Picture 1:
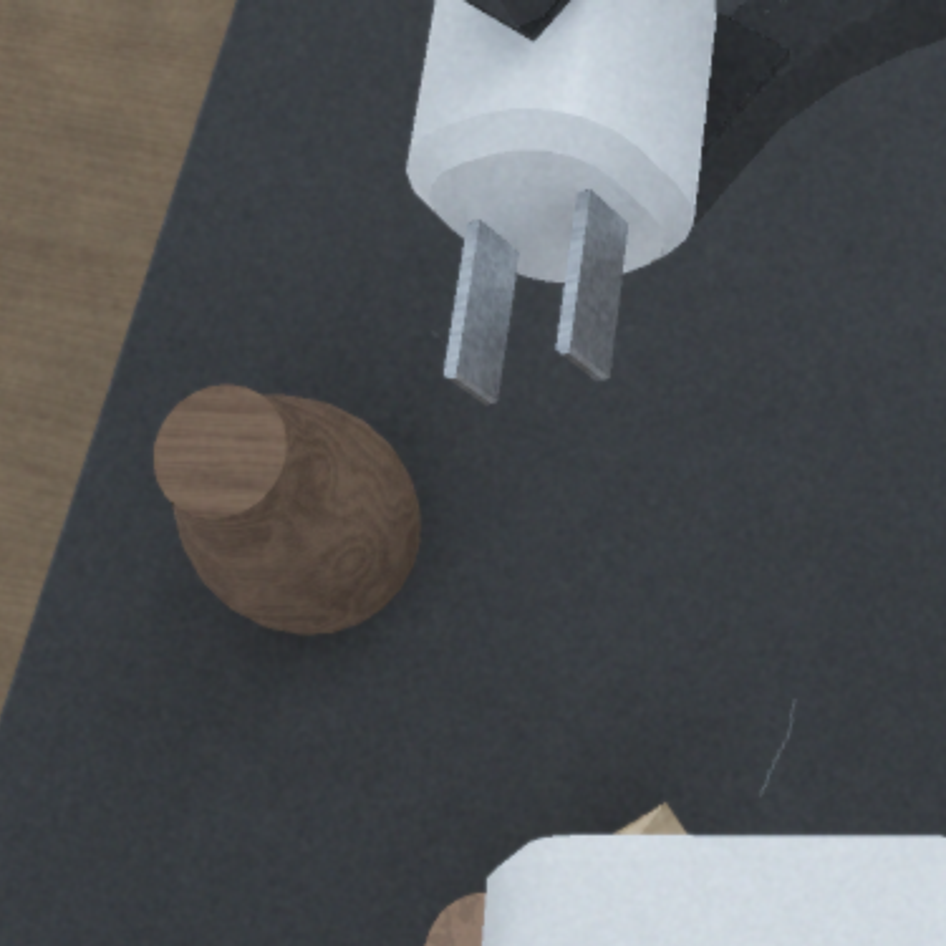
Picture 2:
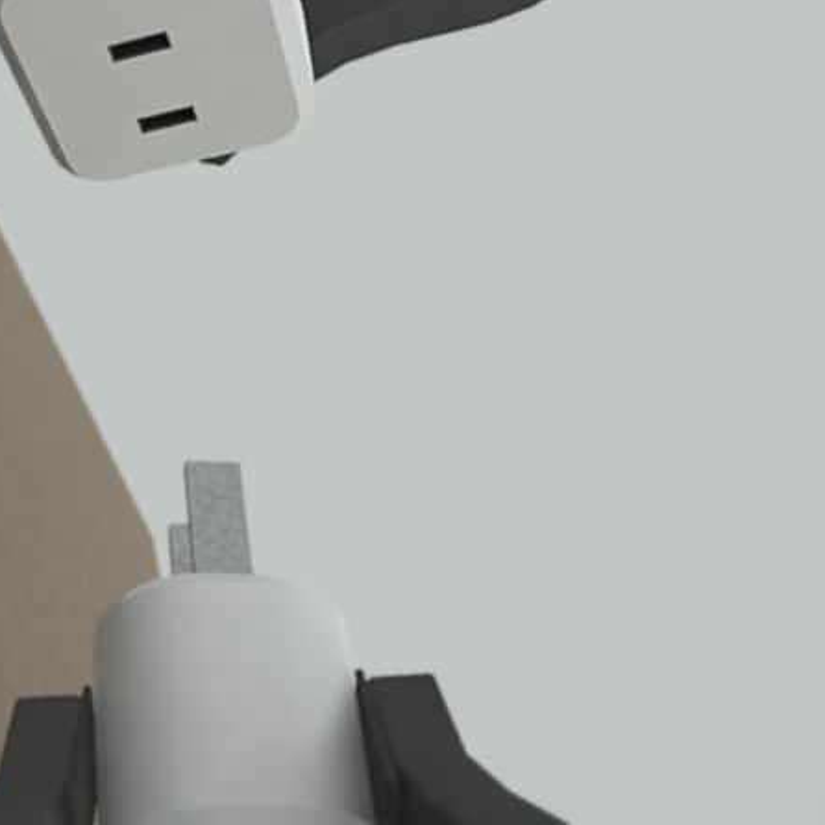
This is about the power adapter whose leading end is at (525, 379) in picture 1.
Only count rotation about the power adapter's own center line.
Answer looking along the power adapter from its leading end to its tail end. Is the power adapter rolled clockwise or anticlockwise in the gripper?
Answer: Anticlockwise

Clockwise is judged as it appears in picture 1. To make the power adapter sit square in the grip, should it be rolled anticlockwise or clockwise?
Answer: Clockwise

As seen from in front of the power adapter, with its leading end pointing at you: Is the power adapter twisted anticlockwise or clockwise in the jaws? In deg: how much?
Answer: Anticlockwise, 12°

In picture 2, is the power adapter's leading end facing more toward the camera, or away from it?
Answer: Away
